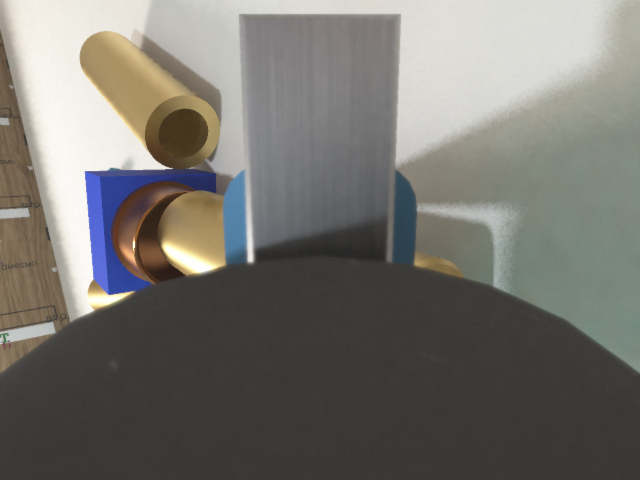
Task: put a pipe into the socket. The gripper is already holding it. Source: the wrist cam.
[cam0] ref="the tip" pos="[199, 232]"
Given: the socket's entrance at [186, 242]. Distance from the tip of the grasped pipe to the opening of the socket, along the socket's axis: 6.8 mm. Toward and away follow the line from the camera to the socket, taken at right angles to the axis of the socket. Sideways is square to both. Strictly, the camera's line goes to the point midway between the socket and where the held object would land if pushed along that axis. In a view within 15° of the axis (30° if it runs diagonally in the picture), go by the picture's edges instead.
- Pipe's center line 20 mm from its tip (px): [217, 240]
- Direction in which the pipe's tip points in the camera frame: [-0.59, -0.20, 0.78]
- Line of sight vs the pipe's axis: 25°
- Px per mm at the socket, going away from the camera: 2.0
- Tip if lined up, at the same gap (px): [192, 245]
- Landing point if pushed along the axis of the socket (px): [193, 229]
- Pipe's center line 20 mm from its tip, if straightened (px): [218, 240]
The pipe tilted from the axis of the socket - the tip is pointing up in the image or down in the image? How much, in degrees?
Up, 1°
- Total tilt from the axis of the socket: 1°
